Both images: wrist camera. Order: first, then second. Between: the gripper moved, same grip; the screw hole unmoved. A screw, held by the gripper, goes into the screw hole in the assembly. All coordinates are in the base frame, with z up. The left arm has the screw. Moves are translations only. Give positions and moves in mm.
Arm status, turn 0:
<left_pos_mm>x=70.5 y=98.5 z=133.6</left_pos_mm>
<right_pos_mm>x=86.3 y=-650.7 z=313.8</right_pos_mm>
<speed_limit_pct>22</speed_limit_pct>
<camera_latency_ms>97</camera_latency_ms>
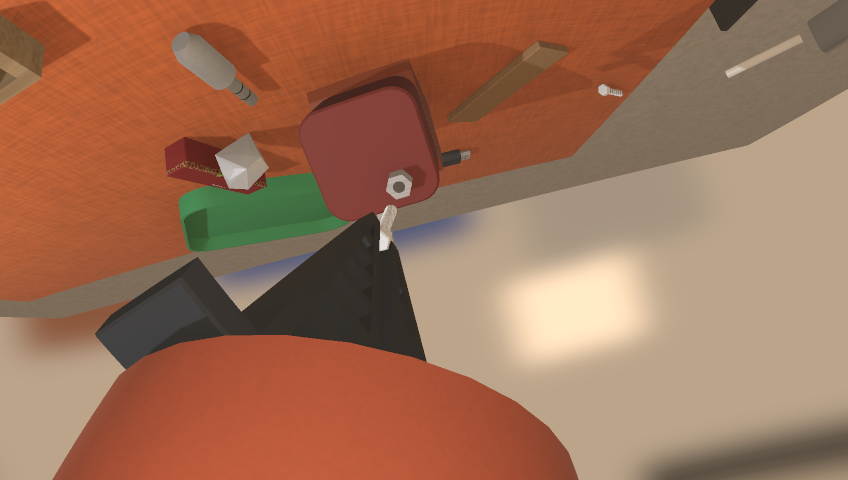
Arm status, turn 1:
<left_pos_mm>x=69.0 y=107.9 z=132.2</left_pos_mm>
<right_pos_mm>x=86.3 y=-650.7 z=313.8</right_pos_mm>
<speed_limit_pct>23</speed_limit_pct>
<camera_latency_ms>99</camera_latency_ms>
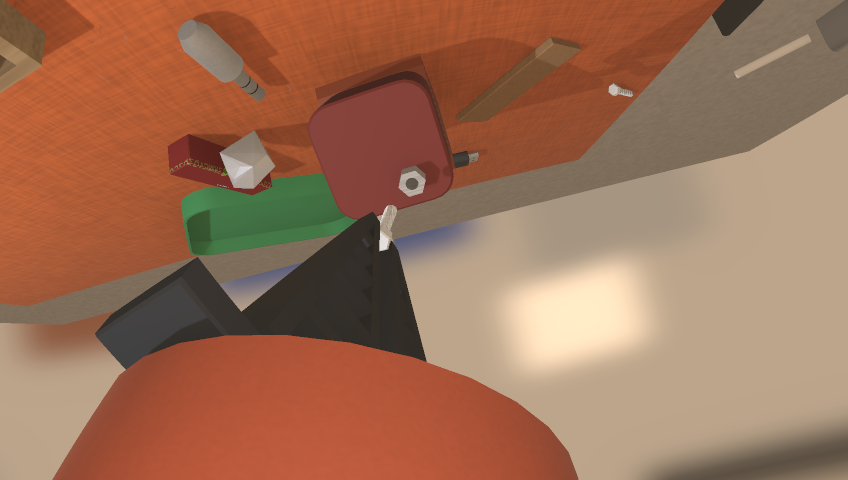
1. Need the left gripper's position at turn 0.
x=70.5 y=98.5 z=133.6
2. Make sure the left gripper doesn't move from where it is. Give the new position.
x=69.0 y=107.9 z=132.2
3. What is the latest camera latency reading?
99 ms
